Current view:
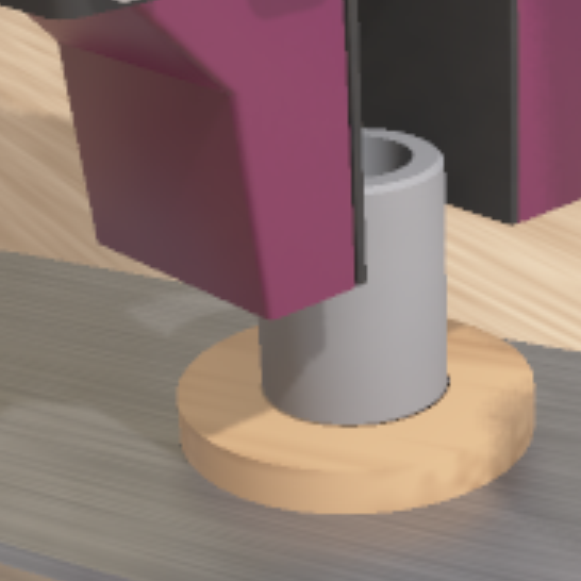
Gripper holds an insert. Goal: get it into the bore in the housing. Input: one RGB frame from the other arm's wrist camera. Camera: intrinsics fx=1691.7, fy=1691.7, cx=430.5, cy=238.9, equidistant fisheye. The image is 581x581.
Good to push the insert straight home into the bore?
Yes. It's lined up and straight, so guide it straight in.
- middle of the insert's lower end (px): (354, 380)
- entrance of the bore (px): (355, 382)
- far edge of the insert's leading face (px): (353, 341)
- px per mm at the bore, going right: 12.1
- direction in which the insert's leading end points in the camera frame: [0.02, 0.93, 0.37]
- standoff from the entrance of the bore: 0.2 mm
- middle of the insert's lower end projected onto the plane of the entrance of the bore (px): (355, 382)
